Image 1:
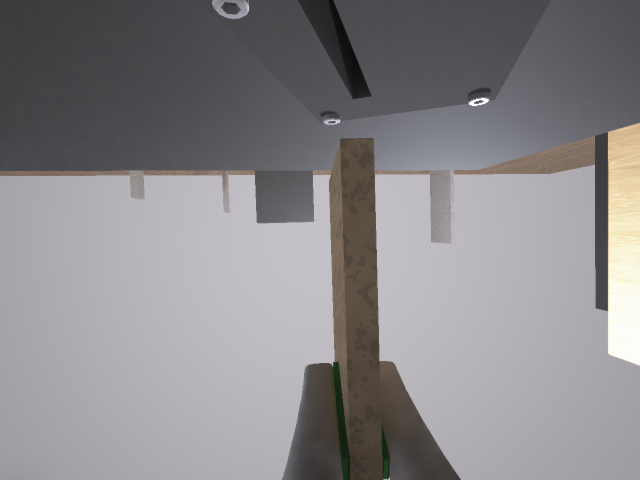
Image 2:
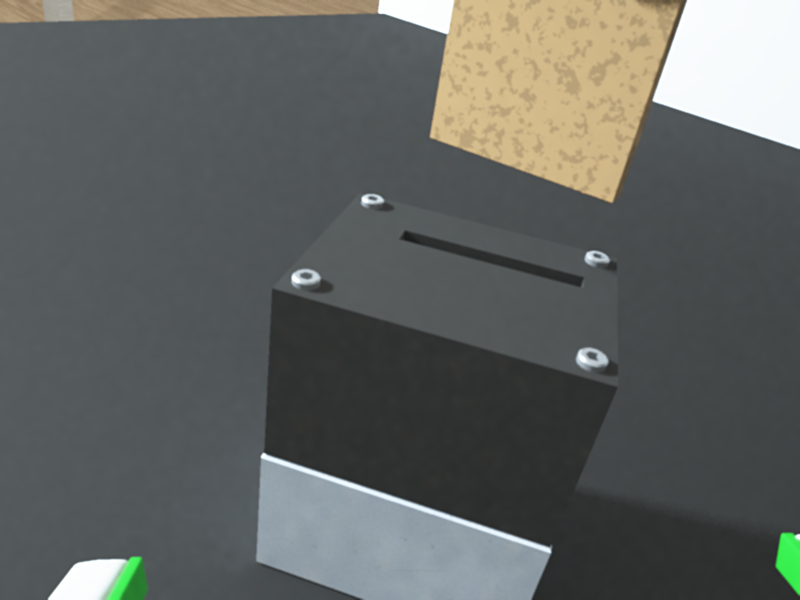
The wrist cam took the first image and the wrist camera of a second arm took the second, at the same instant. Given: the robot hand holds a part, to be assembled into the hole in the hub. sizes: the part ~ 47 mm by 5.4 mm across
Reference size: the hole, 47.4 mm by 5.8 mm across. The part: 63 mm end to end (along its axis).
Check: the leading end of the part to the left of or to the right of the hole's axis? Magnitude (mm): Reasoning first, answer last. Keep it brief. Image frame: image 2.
Leading end at (519, 166), hole at (491, 258)
Gap along the axis ≈ 25.0 mm
Pushed straight in, it lands at (496, 258)
Its miss has a component of 5.1 px right
Scale that way ≈ 3.97 px/mm
Offset = 5.1 / 3.97 = 1.3 mm
=> Right, 1.3 mm
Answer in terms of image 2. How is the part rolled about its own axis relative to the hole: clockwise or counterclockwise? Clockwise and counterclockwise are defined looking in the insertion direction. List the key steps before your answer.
Across its leading end, its midline runs from (435, 135) to (615, 200)
Matched to the hole, that would run from (423, 143) to (621, 189)
So it's rolled about 18° clockwise
=> Clockwise
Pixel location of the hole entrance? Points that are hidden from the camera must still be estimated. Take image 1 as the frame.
(344, 59)
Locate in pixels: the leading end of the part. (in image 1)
(344, 166)
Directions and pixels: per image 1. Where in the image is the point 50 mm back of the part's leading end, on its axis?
(350, 376)
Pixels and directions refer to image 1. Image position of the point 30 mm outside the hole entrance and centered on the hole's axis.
(347, 188)
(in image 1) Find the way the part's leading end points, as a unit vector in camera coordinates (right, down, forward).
[-0.03, -1.00, -0.04]
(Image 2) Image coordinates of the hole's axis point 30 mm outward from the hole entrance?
(519, 144)
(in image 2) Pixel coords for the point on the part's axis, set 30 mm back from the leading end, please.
(554, 30)
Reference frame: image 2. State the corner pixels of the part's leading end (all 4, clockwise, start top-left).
(429, 138), (441, 133), (619, 197), (611, 203)
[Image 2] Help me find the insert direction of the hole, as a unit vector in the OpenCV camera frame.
[-0.15, 0.83, 0.53]
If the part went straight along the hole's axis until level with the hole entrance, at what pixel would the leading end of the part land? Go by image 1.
(341, 57)
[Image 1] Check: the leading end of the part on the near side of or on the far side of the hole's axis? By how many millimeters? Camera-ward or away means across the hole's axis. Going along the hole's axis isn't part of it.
Near side, 1.2 mm
